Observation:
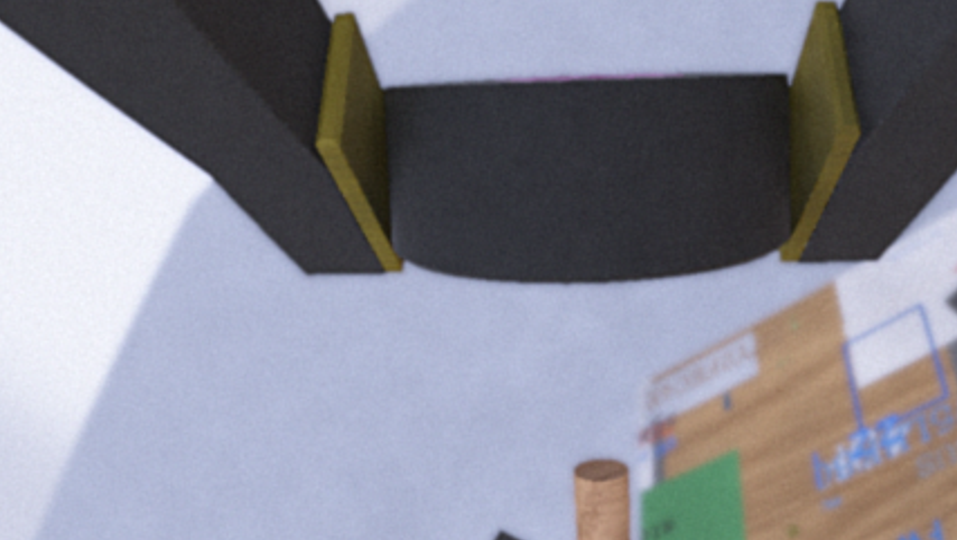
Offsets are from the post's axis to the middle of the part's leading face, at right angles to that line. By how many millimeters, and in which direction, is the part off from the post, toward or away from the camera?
5.1 mm away from the camera
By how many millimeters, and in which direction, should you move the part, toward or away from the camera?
5.1 mm toward the camera
